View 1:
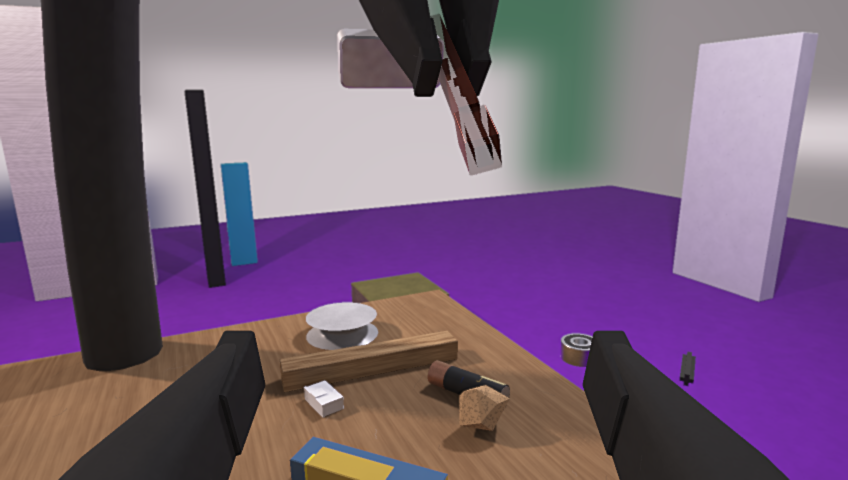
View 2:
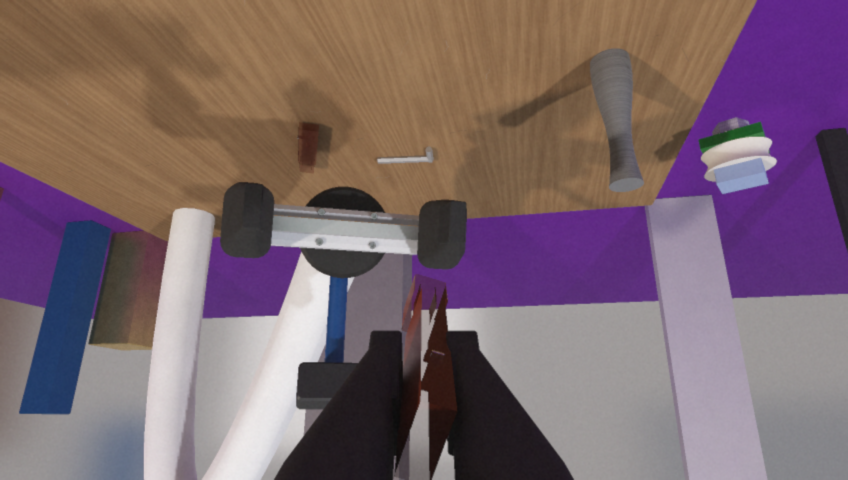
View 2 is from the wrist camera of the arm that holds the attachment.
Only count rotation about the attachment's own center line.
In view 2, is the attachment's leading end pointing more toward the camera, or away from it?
away

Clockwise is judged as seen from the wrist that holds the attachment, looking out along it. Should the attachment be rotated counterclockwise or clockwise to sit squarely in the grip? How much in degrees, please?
counterclockwise, 17 degrees

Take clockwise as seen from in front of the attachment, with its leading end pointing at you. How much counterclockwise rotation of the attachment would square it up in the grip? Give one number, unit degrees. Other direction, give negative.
-17

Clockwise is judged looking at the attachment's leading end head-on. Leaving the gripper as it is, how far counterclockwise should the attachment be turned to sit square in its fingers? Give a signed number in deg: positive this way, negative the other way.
-17

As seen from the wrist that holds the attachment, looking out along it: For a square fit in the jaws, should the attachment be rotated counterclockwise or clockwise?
counterclockwise
